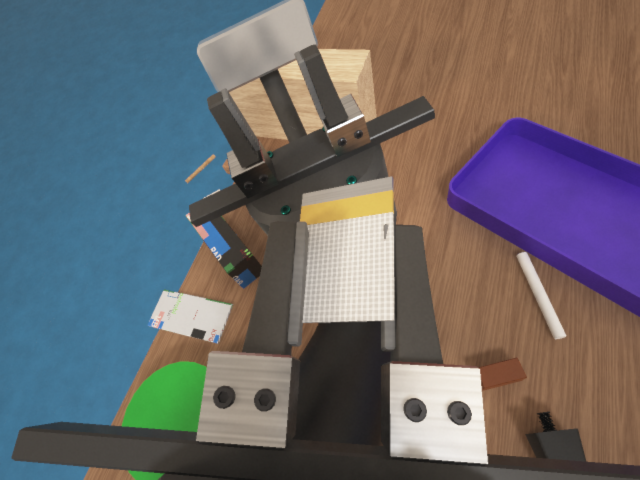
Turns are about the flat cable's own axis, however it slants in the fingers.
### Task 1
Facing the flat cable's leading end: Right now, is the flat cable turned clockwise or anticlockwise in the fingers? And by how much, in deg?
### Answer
22.4° clockwise
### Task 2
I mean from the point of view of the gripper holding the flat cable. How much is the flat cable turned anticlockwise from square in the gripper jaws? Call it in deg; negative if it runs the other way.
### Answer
22.4
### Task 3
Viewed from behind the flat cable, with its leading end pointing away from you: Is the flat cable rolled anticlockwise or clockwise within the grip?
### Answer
anticlockwise
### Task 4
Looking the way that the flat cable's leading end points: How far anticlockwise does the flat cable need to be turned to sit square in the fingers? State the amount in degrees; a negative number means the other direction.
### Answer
-22.4
